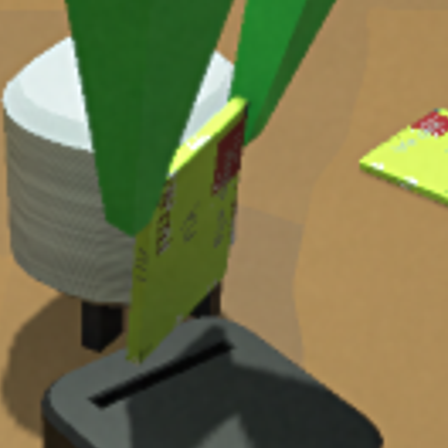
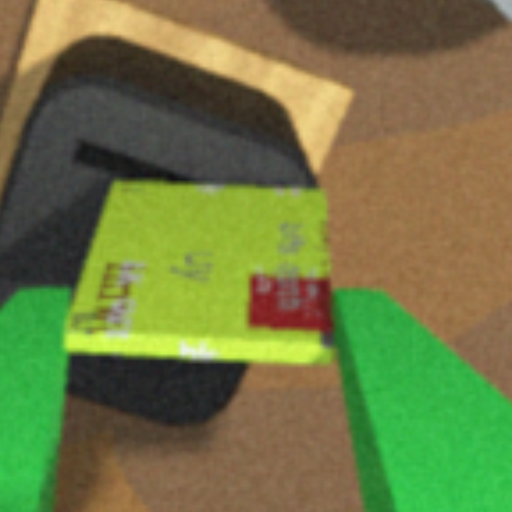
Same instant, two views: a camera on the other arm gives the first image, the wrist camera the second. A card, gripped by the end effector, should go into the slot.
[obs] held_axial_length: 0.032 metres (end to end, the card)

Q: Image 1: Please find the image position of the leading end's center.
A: (177, 317)
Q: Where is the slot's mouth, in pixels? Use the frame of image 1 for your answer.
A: (163, 372)
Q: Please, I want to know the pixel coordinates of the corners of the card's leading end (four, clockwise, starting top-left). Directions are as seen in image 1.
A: (213, 269), (225, 275), (138, 367), (126, 361)
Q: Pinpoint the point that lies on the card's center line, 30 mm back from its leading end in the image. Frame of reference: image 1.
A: (194, 153)
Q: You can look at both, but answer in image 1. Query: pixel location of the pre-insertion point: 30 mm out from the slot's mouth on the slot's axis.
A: (167, 194)
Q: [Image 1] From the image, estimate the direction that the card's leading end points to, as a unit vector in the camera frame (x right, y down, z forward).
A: [-0.10, 0.65, 0.75]
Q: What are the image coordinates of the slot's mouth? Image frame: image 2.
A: (173, 185)
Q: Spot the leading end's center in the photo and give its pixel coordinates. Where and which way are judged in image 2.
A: (218, 193)
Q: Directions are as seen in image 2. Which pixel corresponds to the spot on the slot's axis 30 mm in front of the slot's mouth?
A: (173, 283)
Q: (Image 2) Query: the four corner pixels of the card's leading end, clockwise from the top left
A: (114, 181), (325, 189), (324, 206), (114, 197)
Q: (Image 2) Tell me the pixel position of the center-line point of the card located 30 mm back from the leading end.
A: (199, 336)
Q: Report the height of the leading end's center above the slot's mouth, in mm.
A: 6.4 mm
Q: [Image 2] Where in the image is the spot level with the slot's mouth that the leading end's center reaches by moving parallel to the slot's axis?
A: (216, 177)
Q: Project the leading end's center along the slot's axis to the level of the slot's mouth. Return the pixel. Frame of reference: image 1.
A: (176, 352)
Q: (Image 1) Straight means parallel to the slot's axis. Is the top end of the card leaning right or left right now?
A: Right
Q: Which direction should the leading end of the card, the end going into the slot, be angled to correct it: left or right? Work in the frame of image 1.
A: right
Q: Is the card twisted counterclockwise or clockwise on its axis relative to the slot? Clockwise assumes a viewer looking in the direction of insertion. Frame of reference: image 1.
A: Counterclockwise
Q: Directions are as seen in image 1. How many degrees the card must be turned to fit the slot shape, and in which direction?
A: 20° clockwise
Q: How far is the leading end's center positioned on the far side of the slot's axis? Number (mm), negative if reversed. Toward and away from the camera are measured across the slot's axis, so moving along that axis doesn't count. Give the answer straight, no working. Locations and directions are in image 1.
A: 5.0
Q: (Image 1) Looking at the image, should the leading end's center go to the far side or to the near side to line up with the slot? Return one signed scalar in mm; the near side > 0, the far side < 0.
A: 5.0
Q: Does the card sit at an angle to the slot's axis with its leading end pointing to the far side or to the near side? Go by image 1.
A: Far side
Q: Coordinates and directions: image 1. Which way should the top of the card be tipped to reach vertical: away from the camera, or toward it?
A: away
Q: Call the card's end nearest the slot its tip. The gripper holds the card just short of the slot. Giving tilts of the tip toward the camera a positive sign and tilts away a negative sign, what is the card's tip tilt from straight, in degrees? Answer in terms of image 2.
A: +7°
